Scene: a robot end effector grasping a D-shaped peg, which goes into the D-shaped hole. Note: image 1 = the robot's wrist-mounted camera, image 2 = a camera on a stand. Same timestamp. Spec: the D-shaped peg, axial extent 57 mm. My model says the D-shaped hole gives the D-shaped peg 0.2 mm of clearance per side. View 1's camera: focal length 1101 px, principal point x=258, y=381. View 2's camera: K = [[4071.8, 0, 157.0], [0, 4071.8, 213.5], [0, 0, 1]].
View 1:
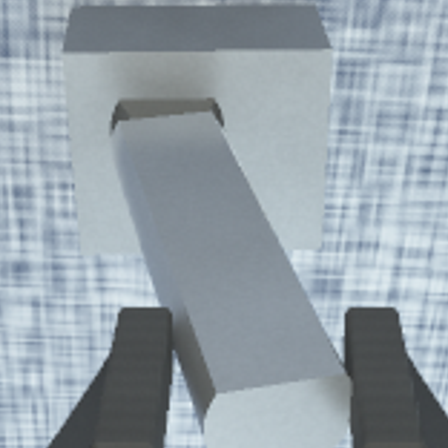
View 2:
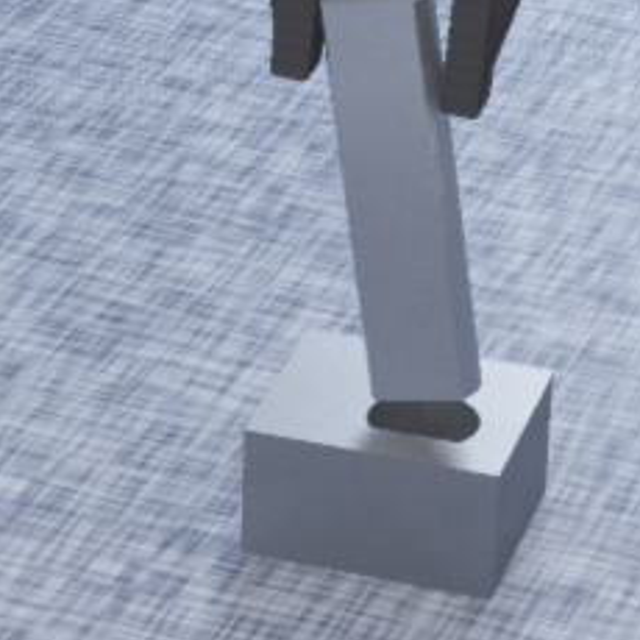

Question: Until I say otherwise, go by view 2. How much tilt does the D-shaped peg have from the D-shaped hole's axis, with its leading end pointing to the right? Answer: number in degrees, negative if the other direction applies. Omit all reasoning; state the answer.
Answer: 9
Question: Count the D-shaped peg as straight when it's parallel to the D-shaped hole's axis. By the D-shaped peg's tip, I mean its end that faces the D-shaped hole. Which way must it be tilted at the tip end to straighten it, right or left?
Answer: left
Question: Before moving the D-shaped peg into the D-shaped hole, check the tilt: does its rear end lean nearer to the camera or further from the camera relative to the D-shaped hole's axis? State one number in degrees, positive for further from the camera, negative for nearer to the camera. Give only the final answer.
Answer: 6
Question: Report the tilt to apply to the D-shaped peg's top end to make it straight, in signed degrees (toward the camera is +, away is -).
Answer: +6°
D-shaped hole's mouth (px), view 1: x=167, y=130
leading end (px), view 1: x=166, y=146
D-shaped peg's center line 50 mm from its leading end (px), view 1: x=263, y=375
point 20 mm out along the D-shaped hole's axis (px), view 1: x=169, y=195
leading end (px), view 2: x=426, y=387
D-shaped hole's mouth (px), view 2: x=423, y=419
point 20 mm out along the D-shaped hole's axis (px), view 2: x=429, y=290
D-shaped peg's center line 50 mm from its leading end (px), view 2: x=382, y=40
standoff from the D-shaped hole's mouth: 5.1 mm
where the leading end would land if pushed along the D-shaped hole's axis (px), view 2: x=424, y=419
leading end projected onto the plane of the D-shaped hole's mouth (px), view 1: x=166, y=130
